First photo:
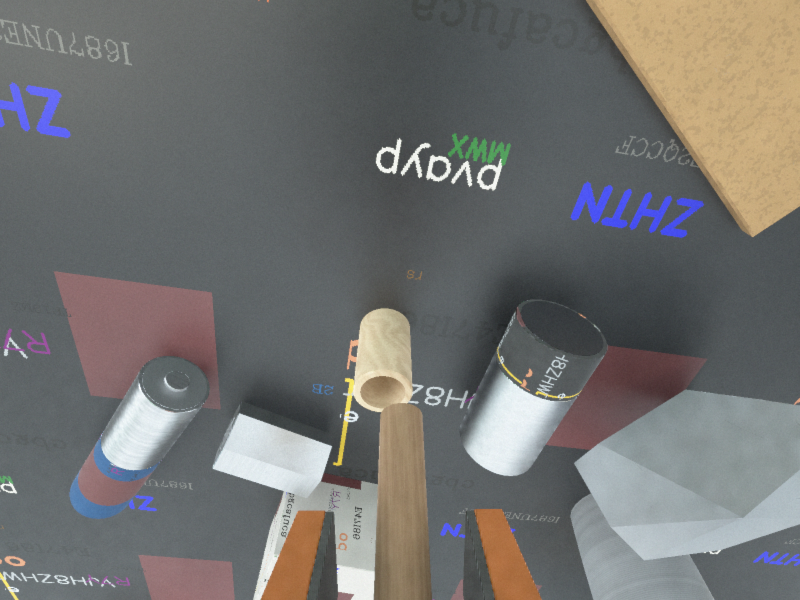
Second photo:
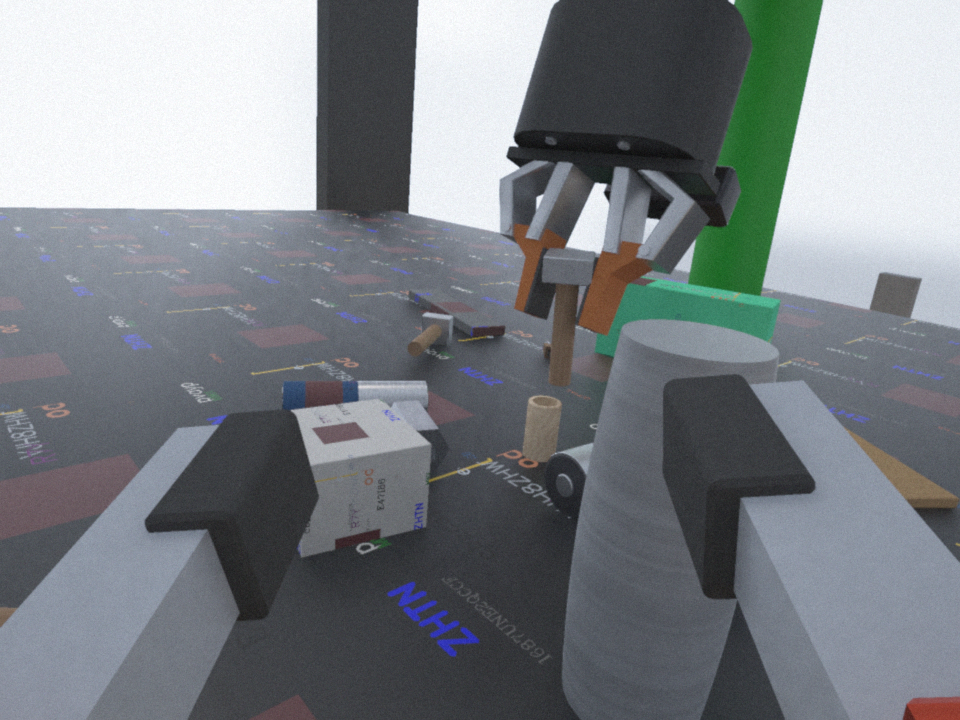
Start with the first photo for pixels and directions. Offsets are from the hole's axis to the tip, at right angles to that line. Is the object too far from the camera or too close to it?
Too close to the camera, by 2.7 mm.

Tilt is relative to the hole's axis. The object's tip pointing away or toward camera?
toward

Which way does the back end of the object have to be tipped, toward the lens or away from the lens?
Toward the lens

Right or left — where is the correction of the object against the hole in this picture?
Left

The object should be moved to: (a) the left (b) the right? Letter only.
a
